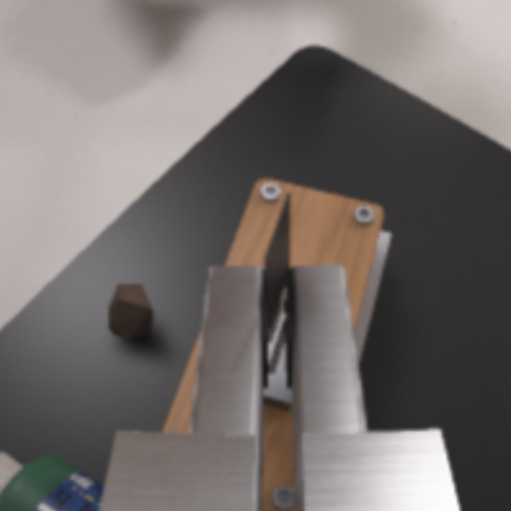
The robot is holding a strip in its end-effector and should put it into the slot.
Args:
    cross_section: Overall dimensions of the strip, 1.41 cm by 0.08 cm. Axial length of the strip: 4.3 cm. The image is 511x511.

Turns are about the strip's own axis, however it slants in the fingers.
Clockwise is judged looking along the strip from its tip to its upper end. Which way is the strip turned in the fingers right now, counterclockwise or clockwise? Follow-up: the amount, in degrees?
18° counterclockwise
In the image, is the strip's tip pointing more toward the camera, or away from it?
away
